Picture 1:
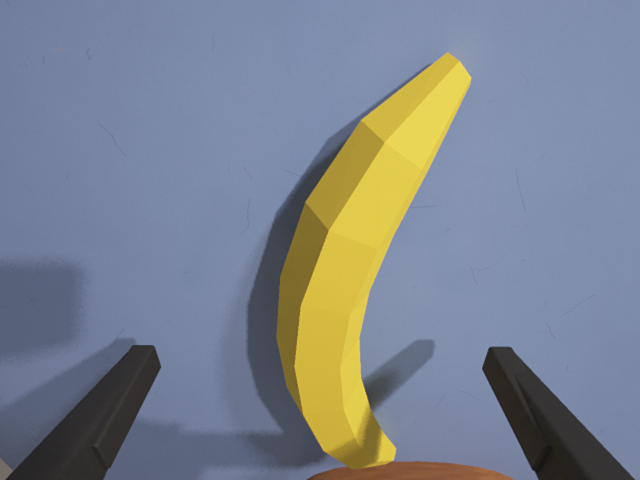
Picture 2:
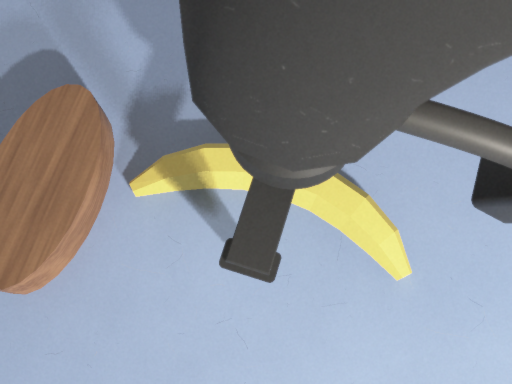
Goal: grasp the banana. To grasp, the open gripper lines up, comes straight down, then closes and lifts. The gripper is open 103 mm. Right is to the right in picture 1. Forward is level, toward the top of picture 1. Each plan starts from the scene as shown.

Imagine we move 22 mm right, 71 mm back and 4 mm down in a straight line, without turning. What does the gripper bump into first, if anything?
Nothing

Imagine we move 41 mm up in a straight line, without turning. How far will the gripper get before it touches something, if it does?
All the way

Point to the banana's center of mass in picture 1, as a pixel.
[341, 335]

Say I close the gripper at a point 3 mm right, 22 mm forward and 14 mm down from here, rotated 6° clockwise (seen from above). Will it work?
Yes

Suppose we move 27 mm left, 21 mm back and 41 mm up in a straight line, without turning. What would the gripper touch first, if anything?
Nothing
